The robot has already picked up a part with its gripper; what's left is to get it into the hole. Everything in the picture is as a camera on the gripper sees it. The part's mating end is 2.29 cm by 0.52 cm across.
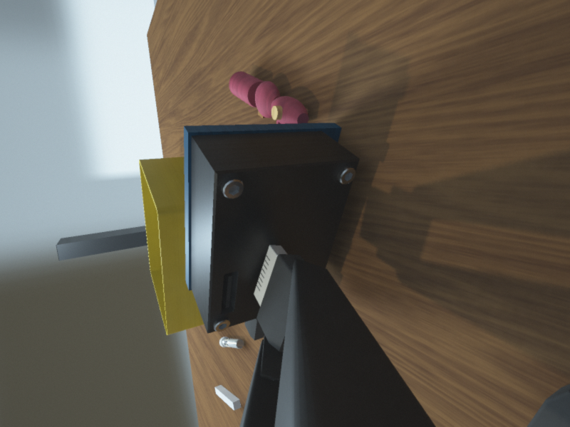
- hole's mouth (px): (229, 293)
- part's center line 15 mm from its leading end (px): (282, 293)
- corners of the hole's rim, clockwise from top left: (224, 274), (238, 270), (234, 311), (220, 315)
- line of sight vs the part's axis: 41.7 degrees
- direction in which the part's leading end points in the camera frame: [-0.40, -0.42, 0.81]
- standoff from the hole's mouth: 2 mm
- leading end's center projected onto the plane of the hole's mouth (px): (265, 266)
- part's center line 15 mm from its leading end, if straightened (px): (284, 298)
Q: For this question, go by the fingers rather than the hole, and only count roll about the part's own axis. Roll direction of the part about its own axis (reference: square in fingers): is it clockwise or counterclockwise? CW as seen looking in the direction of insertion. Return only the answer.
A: counterclockwise
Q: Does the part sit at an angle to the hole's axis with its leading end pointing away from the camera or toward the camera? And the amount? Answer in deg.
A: away, 10.6 degrees
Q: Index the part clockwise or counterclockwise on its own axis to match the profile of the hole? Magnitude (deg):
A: counterclockwise, 13.5 degrees
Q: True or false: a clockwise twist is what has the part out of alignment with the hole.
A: True
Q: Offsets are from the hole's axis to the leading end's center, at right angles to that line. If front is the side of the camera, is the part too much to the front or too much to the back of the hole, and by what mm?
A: Too much to the front, 4 mm.
